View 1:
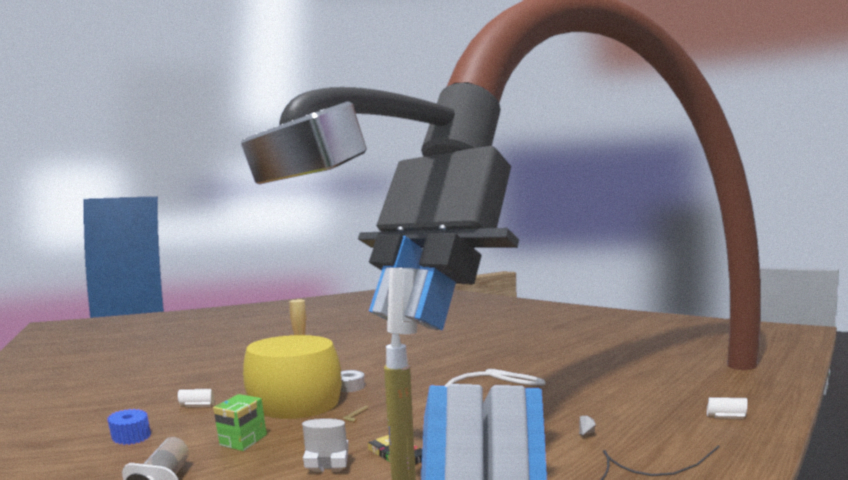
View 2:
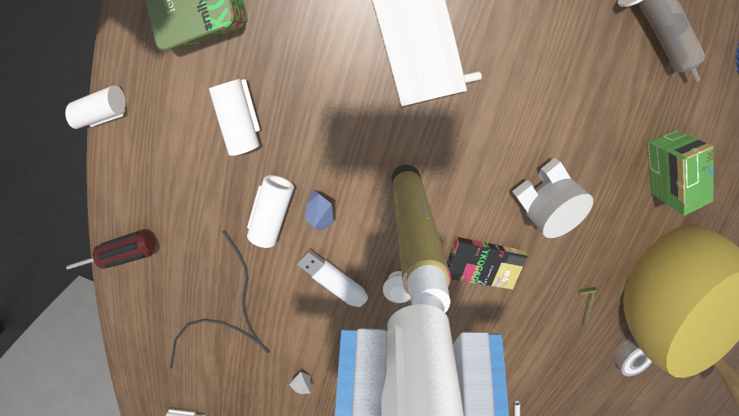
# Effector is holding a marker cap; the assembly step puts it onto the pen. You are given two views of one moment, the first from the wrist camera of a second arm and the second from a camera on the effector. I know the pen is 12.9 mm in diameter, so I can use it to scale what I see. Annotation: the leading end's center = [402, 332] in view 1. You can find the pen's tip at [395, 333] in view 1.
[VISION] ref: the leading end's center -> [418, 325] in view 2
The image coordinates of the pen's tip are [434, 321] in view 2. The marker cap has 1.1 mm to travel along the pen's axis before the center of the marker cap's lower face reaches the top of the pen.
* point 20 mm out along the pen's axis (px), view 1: [394, 300]
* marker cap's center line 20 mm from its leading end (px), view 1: [403, 298]
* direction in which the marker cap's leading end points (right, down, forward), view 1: [-0.04, 1.00, -0.05]
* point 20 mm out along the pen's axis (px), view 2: [443, 372]
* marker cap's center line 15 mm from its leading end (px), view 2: [421, 367]
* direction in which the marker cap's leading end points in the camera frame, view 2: [0.03, -0.50, 0.87]
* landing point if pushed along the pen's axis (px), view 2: [417, 323]
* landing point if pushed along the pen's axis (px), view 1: [402, 333]

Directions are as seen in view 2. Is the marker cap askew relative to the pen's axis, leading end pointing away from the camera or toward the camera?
toward

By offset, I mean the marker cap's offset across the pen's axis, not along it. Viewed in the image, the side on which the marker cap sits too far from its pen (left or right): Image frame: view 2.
Left

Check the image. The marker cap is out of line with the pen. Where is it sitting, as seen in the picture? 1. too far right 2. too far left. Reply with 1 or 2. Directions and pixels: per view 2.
2

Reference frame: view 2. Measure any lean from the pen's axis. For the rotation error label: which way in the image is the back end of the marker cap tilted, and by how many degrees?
Left, 2°

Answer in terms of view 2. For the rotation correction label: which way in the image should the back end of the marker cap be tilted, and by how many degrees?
Right, 2°

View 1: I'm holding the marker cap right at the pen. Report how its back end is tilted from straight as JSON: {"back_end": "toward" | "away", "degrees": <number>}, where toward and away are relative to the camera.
{"back_end": "away", "degrees": 4}

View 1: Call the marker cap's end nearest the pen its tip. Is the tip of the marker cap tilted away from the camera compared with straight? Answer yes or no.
no

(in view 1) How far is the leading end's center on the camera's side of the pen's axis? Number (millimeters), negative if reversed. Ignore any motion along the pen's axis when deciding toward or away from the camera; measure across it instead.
2.7

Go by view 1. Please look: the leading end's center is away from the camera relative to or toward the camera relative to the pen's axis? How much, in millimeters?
2.7 mm toward
